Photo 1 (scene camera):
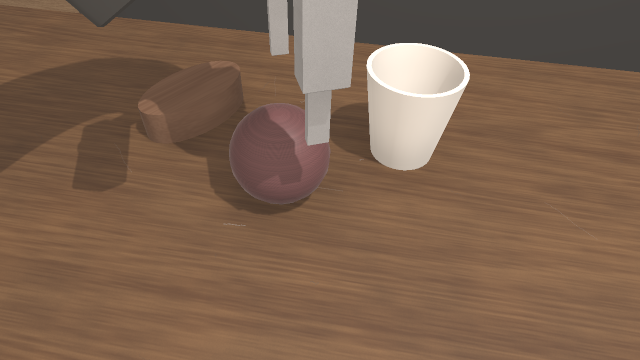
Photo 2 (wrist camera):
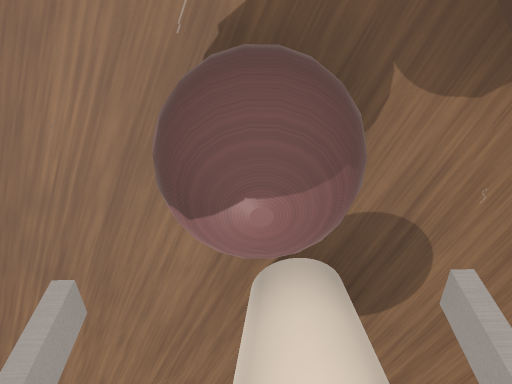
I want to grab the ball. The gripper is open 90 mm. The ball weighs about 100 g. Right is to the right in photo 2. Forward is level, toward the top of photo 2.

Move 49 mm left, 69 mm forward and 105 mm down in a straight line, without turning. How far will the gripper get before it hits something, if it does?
About 43 mm
